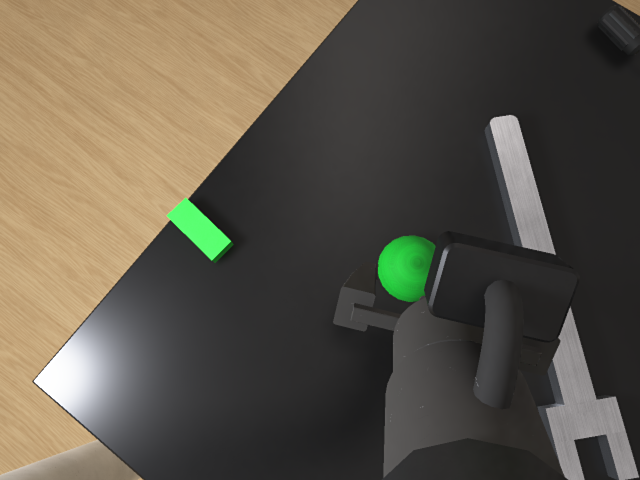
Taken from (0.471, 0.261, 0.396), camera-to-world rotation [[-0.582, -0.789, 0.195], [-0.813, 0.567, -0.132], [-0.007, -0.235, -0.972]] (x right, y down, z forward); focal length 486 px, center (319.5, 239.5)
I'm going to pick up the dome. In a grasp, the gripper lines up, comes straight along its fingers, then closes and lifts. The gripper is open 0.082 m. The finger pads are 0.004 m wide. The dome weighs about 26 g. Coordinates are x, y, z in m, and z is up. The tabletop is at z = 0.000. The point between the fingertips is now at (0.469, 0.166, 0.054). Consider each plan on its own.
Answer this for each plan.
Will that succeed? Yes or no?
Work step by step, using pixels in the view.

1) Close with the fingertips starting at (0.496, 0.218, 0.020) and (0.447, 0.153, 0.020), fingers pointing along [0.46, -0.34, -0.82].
Open fingertips: (349, 298) and (455, 300)
Their height above the table: 0.020 m
Way in: clear.
Between the pads: nothing. They close 0.006 m short of it.
Answer: No

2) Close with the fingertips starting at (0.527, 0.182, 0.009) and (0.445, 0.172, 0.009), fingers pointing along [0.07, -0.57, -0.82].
Open fingertips: (362, 242) and (433, 317)
Their height above the table: 0.009 m
Way in: clear.
The fingers overlap it by 0.010 m from their tips.
They meet a corner or a slope.
That's too steep for friction to hold.
Answer: No
